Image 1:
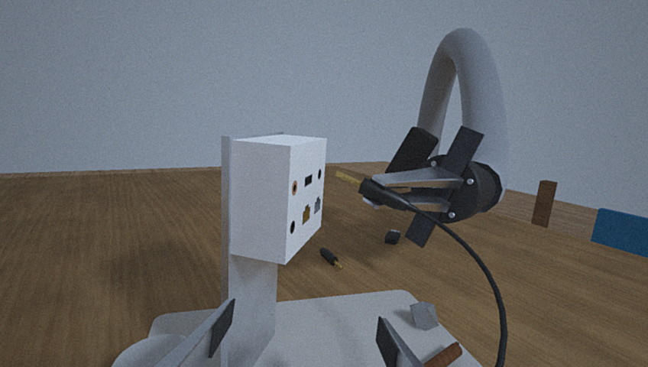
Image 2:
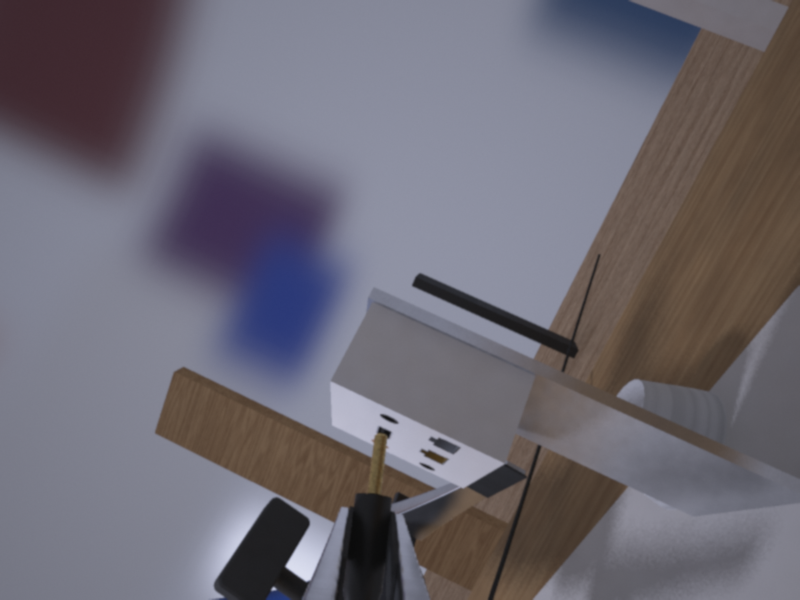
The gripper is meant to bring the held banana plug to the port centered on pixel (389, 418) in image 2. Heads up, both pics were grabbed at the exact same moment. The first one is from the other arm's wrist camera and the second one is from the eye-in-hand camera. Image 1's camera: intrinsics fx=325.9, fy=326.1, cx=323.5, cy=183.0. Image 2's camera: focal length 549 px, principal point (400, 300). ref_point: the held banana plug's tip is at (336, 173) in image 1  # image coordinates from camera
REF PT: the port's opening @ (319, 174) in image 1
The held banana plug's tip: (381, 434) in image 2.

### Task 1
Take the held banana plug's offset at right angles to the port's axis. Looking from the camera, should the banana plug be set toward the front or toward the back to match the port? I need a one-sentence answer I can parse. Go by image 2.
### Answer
It should be set toward the back.

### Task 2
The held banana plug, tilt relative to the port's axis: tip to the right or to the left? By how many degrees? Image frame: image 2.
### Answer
18° left
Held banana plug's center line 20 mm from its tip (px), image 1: (364, 186)
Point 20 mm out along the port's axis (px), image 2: (362, 476)
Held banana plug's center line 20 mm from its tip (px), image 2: (372, 503)
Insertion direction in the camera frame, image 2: [0.41, -0.81, 0.43]
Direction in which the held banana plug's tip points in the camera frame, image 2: [0.11, -0.89, 0.44]
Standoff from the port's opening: 8.0 mm
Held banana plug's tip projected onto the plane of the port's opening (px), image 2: (392, 411)
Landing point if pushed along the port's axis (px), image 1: (324, 171)

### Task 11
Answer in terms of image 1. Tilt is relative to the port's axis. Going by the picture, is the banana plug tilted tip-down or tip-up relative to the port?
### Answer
tip-up

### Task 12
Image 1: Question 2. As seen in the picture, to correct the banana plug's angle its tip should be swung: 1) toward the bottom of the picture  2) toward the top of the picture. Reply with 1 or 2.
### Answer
1

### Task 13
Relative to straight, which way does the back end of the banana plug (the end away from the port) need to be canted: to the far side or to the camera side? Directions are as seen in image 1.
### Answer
Camera side

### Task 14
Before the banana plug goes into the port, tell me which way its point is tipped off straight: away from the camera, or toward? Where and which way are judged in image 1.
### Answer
Toward

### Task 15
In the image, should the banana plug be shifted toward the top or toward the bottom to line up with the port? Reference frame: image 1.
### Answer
Toward the bottom

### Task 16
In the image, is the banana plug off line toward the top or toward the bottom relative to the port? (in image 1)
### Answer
Toward the top
